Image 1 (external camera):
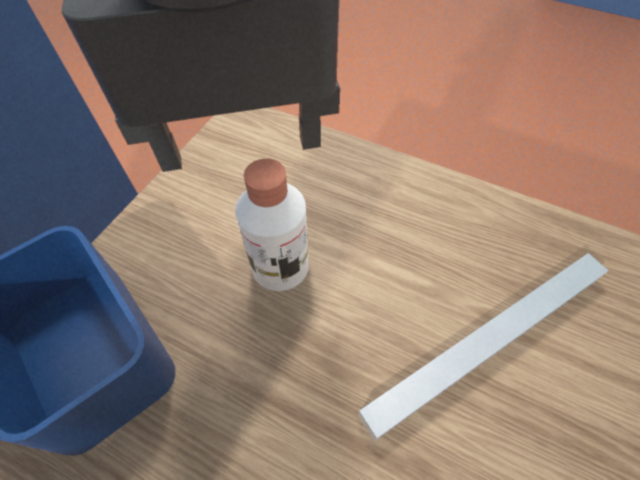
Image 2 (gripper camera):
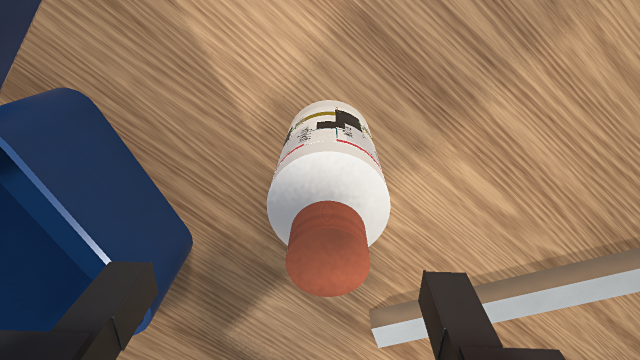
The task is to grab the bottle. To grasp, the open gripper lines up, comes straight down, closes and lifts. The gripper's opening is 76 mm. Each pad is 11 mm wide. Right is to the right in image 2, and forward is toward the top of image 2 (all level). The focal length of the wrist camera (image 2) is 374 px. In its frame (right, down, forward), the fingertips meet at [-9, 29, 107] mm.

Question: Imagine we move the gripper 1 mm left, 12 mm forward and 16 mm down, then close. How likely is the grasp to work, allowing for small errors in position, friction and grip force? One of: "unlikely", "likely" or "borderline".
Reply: unlikely
